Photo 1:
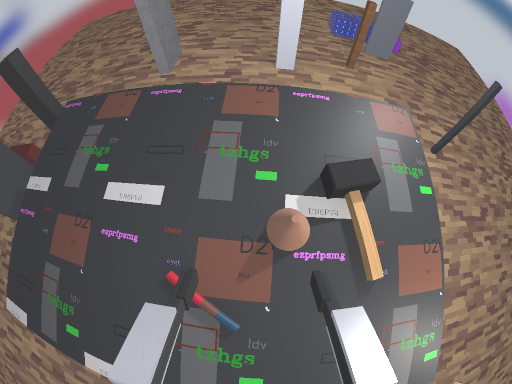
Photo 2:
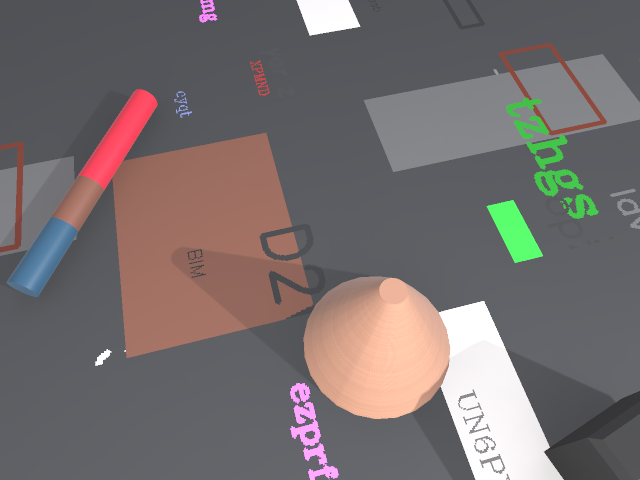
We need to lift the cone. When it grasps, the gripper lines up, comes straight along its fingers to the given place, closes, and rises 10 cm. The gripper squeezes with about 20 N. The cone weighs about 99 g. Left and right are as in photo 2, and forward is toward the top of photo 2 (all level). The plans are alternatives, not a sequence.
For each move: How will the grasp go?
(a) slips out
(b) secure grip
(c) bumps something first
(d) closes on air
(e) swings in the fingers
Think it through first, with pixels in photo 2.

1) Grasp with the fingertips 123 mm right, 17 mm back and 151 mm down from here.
Open fingertips: (419, 206) and (499, 366)
Their height above the table: 52 mm
Way in: clear.
Between the pads: nothing. They close 7 mm to the side of it.
Answer: d

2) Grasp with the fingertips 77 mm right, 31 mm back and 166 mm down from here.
Open fingertips: (321, 247) and (381, 410)
Their height above the table: 37 mm
Way in: clear.
The fingers overlap it by 5 mm from their tips.
They meet a corner or a slope.
That's too steep for friction to hold.
Answer: a
